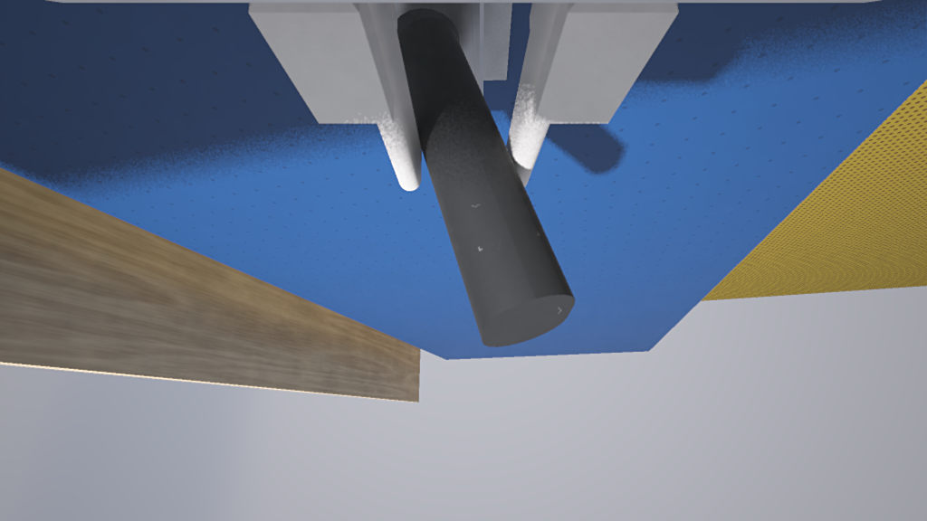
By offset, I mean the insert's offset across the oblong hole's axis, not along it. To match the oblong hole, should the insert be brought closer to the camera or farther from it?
Closer
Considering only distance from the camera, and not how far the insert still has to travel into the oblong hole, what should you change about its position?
Move it closer to the camera
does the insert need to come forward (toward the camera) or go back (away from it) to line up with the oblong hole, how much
forward, 1 mm
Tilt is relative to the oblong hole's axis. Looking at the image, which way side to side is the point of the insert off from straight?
Left
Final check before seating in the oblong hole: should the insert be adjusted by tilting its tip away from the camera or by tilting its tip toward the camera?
It should be adjusted by tilting its tip 9.5° toward the camera.
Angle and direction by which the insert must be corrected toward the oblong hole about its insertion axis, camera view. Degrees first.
2.3° counterclockwise
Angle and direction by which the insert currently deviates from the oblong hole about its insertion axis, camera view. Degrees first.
2.3° clockwise
